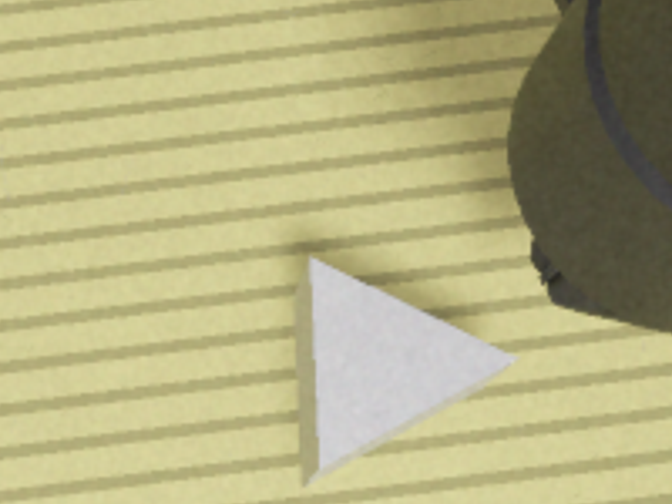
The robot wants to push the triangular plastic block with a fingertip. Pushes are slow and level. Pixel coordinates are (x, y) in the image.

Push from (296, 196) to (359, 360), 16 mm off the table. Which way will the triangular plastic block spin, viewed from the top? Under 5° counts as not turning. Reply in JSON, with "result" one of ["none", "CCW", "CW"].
{"result": "CCW"}
